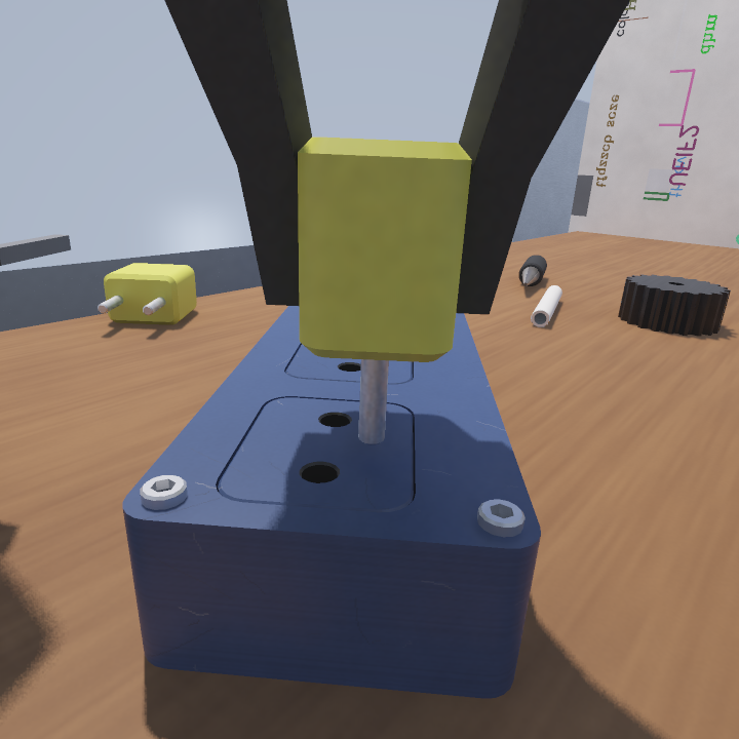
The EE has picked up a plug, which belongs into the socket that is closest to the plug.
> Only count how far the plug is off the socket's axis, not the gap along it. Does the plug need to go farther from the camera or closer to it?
Closer to the camera, by 5.4 mm.
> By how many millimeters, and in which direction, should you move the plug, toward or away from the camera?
5.4 mm toward the camera
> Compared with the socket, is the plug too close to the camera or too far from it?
Too far
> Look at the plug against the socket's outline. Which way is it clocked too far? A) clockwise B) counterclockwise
B
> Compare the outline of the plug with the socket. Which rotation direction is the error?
Counterclockwise
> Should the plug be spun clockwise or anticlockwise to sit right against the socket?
clockwise
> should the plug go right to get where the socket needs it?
no
